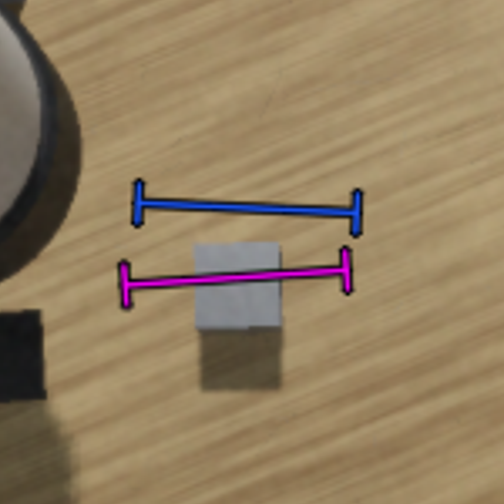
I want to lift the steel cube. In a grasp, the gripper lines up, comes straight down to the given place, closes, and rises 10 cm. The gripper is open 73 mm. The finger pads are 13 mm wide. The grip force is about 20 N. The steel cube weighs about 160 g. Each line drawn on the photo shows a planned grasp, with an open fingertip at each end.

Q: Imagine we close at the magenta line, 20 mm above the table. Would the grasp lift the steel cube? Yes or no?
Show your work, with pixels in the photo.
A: Open fingertips: (125, 285) and (346, 270)
Way in: clear.
The fingers overlap it by 8 mm from their tips.
Width at the pads: 27 mm
Once gripped, the pads press on it head-on.
Weight: about 160 g
Center of mass: (239, 289), 3 mm horizontally from the middle of where it's gripped
The pads can hold that.
Answer: Yes
